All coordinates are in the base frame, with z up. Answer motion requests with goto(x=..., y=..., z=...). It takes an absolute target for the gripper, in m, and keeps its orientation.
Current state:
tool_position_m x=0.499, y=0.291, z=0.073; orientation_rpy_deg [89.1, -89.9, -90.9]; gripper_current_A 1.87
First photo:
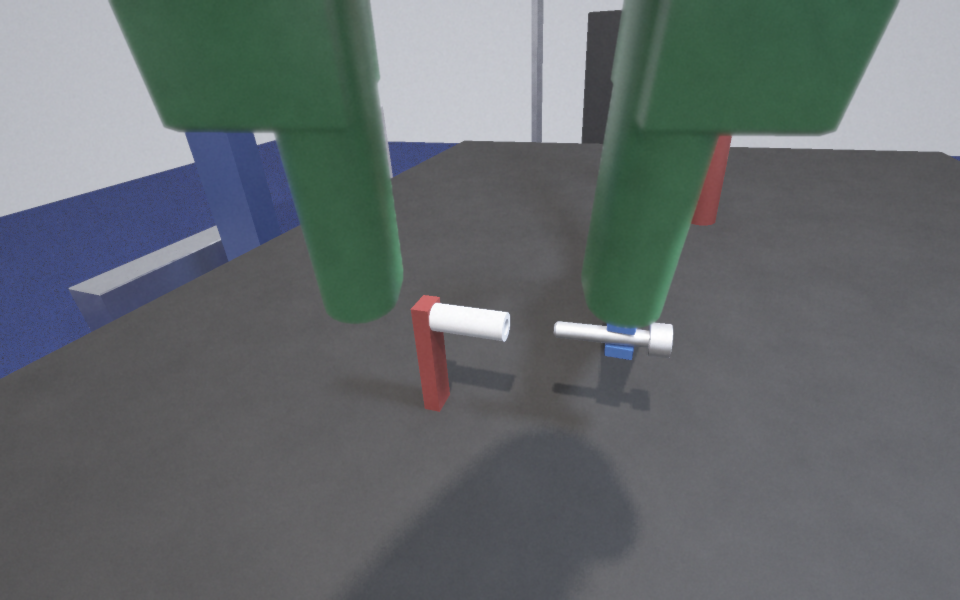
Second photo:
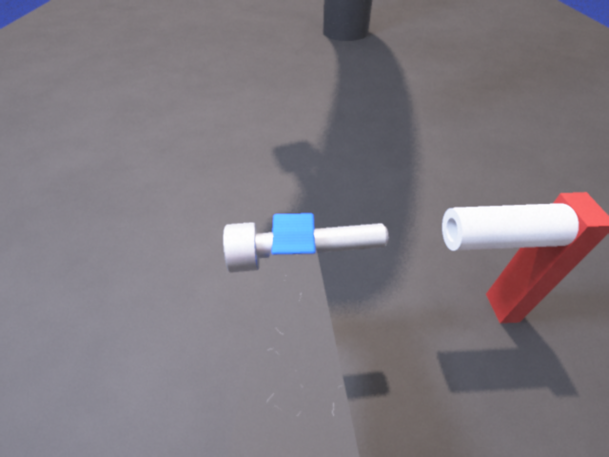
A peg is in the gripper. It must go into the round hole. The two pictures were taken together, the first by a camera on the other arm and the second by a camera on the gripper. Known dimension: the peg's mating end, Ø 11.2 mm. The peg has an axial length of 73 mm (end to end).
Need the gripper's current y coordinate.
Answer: 0.291 m

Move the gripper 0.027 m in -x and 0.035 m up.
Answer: goto(x=0.472, y=0.291, z=0.108)
